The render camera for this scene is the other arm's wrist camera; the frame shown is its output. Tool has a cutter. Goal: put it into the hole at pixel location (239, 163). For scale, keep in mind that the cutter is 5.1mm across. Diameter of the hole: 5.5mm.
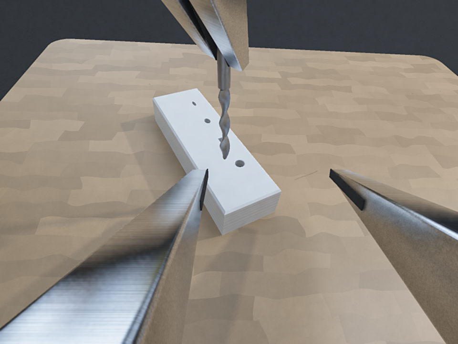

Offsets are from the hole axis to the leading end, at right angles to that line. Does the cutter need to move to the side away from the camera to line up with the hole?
Yes
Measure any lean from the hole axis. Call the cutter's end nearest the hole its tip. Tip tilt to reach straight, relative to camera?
3° away from the camera.
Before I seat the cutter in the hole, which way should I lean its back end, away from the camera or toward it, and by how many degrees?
Toward the camera, by 3 degrees.
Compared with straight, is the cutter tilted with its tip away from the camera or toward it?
It's tilted with its tip toward the camera.
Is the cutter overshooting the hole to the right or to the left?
left
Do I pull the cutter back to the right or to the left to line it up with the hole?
right
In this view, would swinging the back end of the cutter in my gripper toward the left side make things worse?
Yes
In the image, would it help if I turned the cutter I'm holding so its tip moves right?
No
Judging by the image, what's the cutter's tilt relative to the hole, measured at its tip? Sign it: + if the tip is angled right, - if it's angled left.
4°
